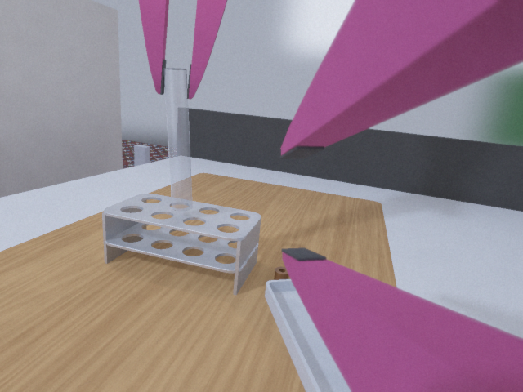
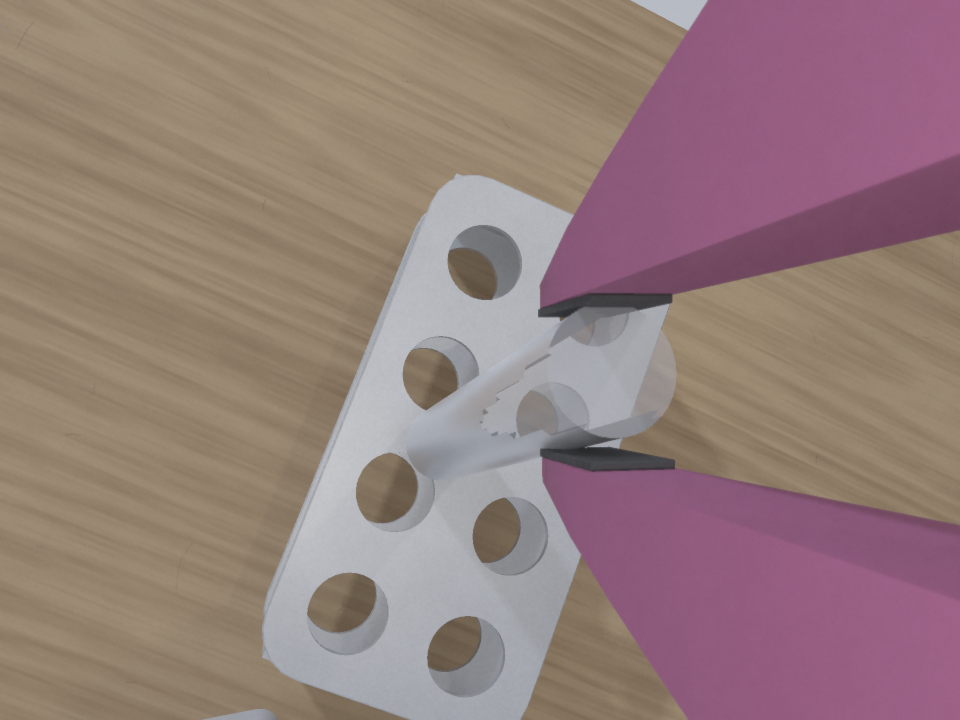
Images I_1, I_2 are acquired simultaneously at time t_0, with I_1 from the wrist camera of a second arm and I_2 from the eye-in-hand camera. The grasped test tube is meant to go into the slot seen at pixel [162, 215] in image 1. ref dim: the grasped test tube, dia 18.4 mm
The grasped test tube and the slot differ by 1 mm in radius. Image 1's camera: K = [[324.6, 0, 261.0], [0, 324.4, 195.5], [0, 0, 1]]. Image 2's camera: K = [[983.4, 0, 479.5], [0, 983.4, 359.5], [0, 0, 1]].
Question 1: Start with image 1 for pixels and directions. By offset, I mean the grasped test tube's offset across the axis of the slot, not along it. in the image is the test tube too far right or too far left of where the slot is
too far right

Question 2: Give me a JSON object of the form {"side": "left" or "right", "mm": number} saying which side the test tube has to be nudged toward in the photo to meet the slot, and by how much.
{"side": "left", "mm": 17.7}

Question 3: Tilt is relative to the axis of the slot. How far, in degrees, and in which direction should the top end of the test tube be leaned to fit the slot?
4° to the right

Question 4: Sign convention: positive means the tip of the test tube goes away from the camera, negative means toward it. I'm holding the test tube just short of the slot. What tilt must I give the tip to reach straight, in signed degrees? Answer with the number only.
2
